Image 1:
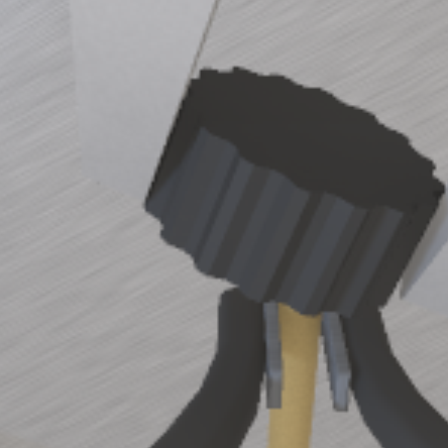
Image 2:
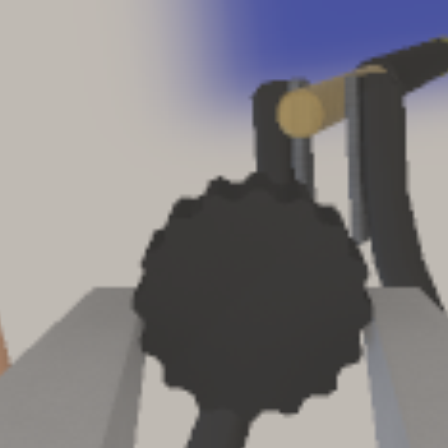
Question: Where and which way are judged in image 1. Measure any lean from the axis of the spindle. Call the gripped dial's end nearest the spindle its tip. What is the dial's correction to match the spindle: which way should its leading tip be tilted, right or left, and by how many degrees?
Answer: Right, 18.3 degrees
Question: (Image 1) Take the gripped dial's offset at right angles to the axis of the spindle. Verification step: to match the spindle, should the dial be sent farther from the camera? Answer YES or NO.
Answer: YES
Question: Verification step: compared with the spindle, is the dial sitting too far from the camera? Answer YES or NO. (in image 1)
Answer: NO
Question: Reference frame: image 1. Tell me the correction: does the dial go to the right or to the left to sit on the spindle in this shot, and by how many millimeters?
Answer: To the right, 4 millimeters
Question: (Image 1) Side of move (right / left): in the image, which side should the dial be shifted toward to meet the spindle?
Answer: Right
